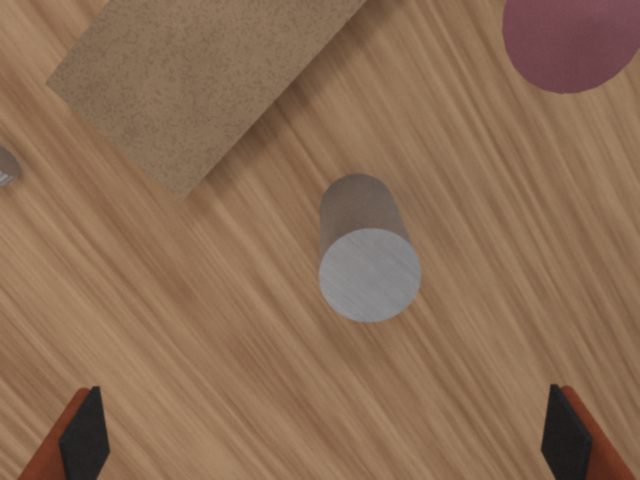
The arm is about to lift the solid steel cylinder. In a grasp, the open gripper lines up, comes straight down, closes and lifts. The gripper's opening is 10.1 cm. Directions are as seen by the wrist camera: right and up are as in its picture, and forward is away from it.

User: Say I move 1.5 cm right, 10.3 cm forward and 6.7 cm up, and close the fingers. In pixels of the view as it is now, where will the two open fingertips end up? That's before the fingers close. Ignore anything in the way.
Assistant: [235, 177] and [483, 175]

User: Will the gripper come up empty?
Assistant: Yes

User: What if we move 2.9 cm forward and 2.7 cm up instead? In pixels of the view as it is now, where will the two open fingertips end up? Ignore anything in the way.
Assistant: [143, 291] and [504, 289]

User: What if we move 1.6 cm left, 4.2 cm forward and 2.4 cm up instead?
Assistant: [105, 297] and [438, 295]

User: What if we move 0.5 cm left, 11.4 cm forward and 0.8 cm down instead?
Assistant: [191, 355] and [428, 354]

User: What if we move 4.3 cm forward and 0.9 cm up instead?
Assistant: [157, 344] and [489, 343]

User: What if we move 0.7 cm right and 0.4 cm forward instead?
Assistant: [140, 414] and [567, 412]

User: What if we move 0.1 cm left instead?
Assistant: [99, 419] and [538, 417]

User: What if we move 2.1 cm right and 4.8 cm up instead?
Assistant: [195, 211] and [634, 208]
